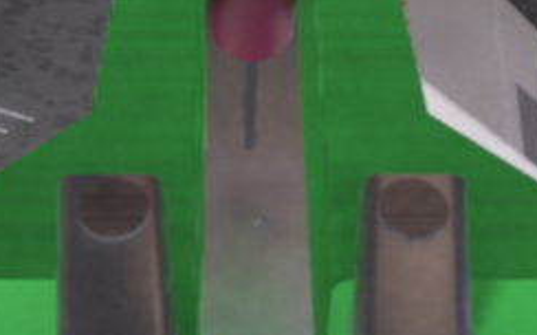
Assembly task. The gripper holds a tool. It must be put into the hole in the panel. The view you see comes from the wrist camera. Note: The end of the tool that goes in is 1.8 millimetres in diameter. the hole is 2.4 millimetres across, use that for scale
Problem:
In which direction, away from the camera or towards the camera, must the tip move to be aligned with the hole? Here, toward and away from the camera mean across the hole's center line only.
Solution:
Towards
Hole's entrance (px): [264, 225]
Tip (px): [249, 150]
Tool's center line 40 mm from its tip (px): [252, 19]
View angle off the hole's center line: 16.5°
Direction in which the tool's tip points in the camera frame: [0.00, 0.45, 0.89]
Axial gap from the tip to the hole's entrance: 9.0 mm
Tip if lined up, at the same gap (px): [266, 205]
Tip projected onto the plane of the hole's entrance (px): [248, 172]
